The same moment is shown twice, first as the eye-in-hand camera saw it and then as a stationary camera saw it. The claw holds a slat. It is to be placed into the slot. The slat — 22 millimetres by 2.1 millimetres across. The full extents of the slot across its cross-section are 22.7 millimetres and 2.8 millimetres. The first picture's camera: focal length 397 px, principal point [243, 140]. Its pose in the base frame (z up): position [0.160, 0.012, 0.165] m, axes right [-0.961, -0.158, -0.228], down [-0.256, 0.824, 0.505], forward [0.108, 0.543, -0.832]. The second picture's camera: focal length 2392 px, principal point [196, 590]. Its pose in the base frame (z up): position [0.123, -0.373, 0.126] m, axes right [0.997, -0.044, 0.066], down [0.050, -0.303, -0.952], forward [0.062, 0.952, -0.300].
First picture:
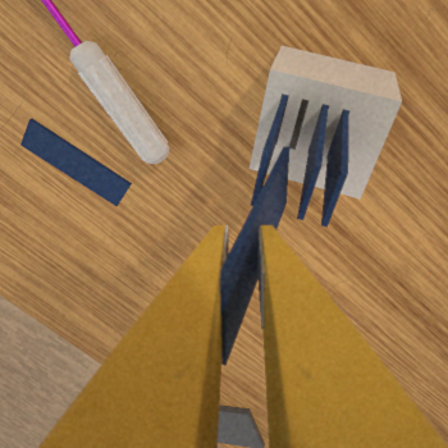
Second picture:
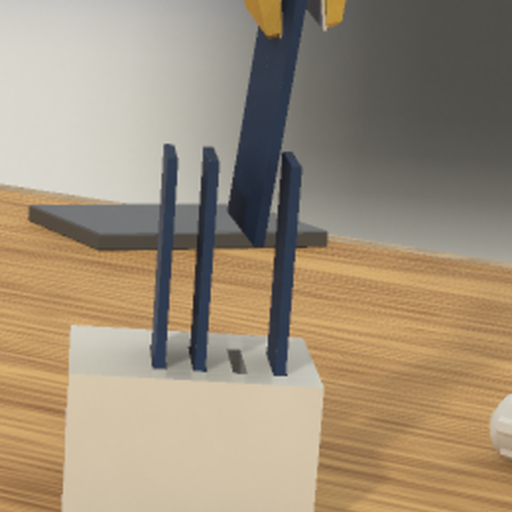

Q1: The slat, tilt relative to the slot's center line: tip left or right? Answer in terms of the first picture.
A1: right
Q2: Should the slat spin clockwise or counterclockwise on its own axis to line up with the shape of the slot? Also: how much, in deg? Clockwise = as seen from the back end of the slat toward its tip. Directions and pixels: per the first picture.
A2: 11 degrees clockwise
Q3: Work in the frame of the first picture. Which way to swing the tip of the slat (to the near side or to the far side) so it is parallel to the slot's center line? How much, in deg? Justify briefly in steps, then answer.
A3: Tip at [285, 175]
50 mm back along its center line: [244, 270]
If it were straight, that would be at [256, 294]
The difference has a component of 17.6 px to the near side
At about 2.73 px/mm, that's 17.6 / 2.73 = 6.4 mm
Its back end leans asin(6.4 / 50) = 7° that way, so its tip points to the far side
=> 7 degrees to the near side
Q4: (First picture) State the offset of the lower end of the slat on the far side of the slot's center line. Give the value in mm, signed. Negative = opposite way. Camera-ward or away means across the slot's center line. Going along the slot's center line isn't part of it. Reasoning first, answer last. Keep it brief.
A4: The first picture: tip at [285, 175], slot at [298, 125]
The second picture: tip at [244, 230], slot at [236, 361]
Let g be the gap along the axis, d the offset away from the first picture's camera, and s the offset to the right in the first picture
s ≈ -0.4 mm
In the first picture it looks 17.9 mm out along the axis: 0.48 g + 0.87 d = 17.9
In the second picture it looks 25.6 mm out along the axis: 0.98 g + 0.21 d - 0.02 s = 25.6
Solving: g = 24.6 mm, d = 7.0 mm
=> 7.0
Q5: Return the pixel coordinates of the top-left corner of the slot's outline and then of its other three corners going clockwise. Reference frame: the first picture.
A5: [302, 98], [309, 100], [295, 149], [288, 148]
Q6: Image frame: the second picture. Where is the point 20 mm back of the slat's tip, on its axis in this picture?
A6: [262, 130]
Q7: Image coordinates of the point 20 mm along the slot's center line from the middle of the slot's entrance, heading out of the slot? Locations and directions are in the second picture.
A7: [244, 260]
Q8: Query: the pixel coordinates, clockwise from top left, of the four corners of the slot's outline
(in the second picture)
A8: [226, 348], [240, 349], [247, 374], [233, 373]
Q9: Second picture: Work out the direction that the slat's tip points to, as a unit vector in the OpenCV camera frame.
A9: [-0.16, 0.90, 0.41]
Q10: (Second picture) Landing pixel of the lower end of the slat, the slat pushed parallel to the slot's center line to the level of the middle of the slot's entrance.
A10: [235, 354]
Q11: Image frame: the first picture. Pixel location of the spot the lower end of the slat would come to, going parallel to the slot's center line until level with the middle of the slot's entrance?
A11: [293, 139]
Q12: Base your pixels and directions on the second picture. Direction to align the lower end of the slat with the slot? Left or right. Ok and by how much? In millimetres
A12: 0.3 mm right
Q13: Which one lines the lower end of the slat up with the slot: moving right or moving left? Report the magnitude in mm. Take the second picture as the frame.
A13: 0.3 mm right
